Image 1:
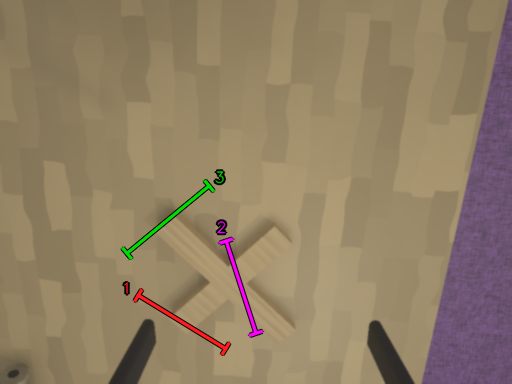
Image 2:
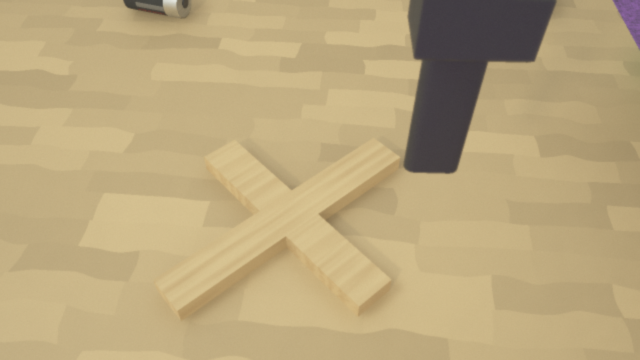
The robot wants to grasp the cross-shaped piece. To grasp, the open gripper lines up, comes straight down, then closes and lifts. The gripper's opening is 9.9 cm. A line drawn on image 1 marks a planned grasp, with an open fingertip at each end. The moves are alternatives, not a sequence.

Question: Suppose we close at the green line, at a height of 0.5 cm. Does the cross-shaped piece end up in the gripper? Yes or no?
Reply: Yes

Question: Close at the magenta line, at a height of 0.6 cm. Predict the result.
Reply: It's held firmly, and lifts cleanly.

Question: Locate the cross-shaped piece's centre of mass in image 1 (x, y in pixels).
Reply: [228, 280]
